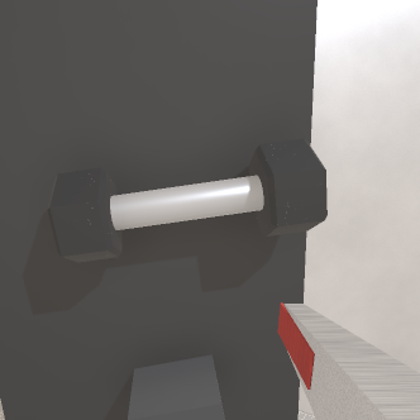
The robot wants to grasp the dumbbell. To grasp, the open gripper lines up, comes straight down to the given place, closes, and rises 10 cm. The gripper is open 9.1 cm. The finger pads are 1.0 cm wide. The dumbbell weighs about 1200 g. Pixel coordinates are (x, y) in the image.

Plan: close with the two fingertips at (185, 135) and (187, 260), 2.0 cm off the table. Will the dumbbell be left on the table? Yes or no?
No
